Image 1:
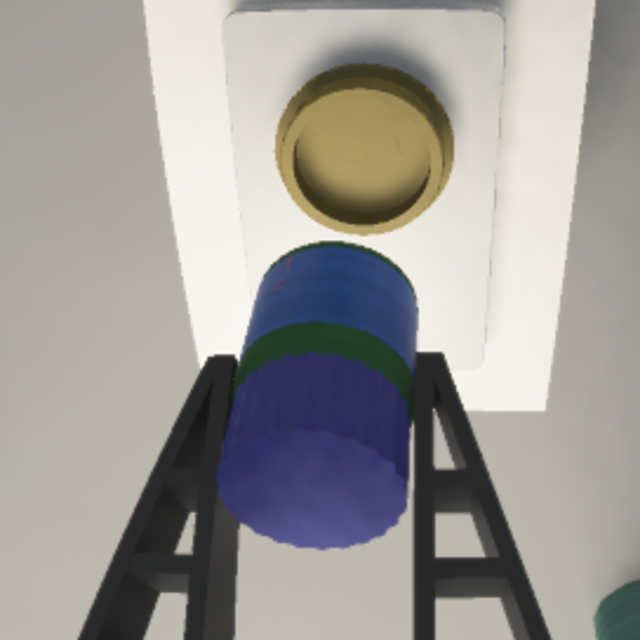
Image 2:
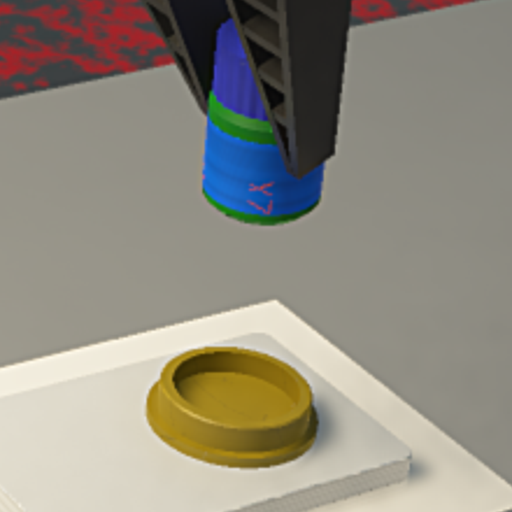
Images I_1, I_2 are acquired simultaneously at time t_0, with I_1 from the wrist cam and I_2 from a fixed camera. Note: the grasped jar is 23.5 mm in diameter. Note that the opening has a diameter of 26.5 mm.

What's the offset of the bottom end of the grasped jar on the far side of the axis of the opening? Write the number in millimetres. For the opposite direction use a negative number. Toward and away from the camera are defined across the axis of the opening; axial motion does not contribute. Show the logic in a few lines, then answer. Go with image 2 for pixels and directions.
Image 2: leading end at (260, 199), opening at (236, 385)
Image 1: leading end at (338, 299), opening at (361, 164)
Let g be the gap along the axis, d the offset away from image 2's camera, and s the offset to the right in image 2
s ≈ -1.2 mm
In image 2 it looks 36.8 mm out along the axis: 0.86 g + 0.52 d = 36.8
In image 1 it looks 0.6 mm across the axis (right is positive): -0.87 d + 0.49 s = 0.6
Solving: g = 43.6 mm, d = -1.4 mm
So: -1.4
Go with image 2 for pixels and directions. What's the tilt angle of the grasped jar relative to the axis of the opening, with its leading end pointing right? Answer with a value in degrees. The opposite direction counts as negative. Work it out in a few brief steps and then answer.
Leading end at (260, 199)
10 mm back along its center line: (264, 155)
If it were straight, that would be at (267, 154)
The difference has a component of 3.0 px left
At about 5.12 px/mm, that's 3.0 / 5.12 = 0.6 mm
Its tail end leans asin(0.6 / 10) = 3° that way, so its leading end points right
So: 3
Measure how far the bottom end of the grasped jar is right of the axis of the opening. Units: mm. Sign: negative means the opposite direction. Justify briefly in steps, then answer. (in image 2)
Leading end at (260, 199), opening at (236, 385)
Gap along the axis ≈ 43.7 mm
Pushed straight in, it lands at (230, 388)
Its miss has a component of 5.9 px left
Scale that way ≈ 4.9 px/mm
Offset = 5.9 / 4.9 = 1.2 mm
So: -1.2
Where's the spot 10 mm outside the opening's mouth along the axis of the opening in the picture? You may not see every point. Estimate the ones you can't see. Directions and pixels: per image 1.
(356, 187)
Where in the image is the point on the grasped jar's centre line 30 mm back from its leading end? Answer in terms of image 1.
(316, 456)
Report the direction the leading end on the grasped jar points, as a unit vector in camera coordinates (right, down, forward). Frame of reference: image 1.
[-0.02, -0.71, 0.70]
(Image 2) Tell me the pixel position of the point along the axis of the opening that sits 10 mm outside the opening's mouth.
(243, 343)
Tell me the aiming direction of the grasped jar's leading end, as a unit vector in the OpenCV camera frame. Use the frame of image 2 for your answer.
[-0.07, 0.87, 0.50]
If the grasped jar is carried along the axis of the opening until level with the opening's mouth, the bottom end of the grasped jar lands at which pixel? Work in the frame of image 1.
(362, 173)
